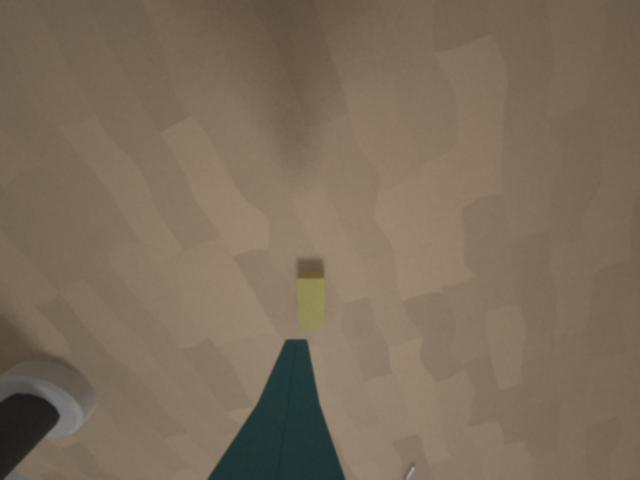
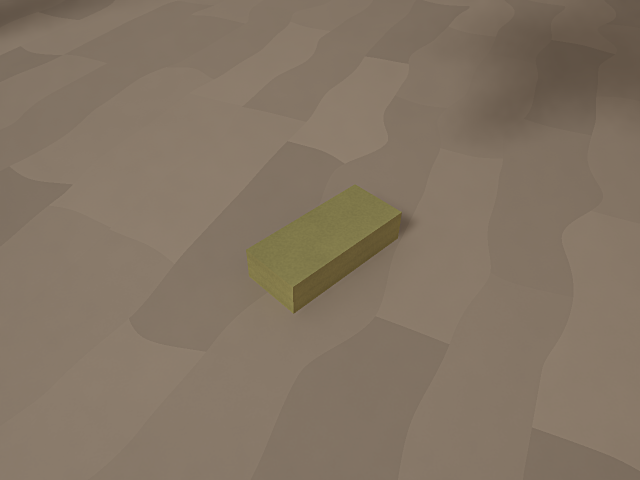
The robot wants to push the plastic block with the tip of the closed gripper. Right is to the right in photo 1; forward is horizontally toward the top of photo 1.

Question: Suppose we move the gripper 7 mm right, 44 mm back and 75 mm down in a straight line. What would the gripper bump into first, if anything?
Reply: The plastic block
